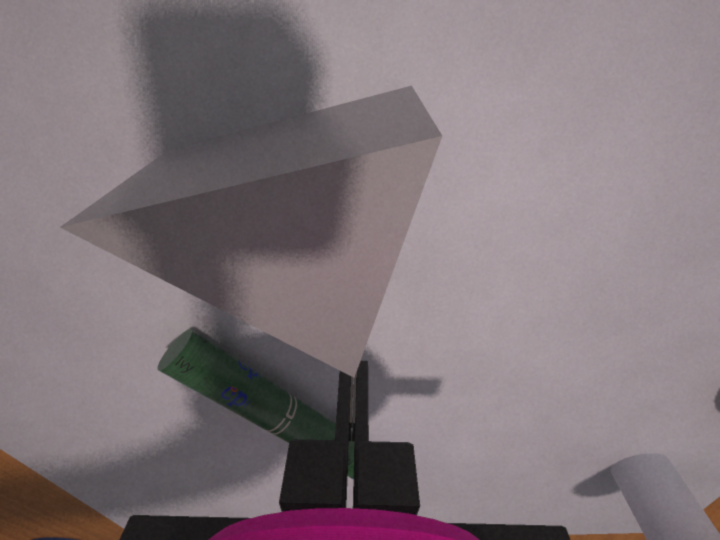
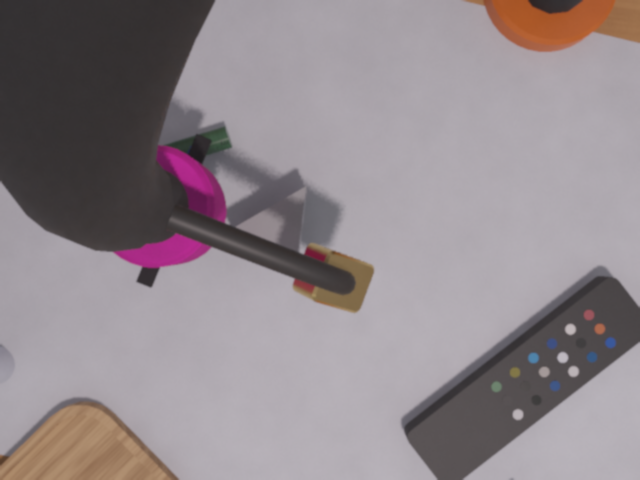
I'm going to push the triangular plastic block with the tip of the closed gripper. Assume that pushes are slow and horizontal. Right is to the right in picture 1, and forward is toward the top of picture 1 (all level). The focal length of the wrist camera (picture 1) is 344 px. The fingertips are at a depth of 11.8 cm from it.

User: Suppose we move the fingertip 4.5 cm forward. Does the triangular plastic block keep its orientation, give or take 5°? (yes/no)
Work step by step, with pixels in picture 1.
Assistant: The push goes from (353, 369) to (352, 261).
In picture 1, it goes mostly up.
The center of mass is at (302, 216). Projected to the push's height, it's at (307, 200).
The push's line passes right of the center of mass.
Pushing up, right of the center of mass, turns it counterclockwise.
Answer: no
